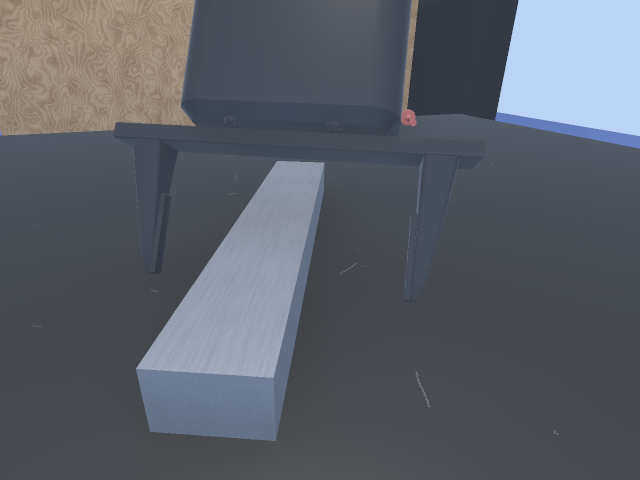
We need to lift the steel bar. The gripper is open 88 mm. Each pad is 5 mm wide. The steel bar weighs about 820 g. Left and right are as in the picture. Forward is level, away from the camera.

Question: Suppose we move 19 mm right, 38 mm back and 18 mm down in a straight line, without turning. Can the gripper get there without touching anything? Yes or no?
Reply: No
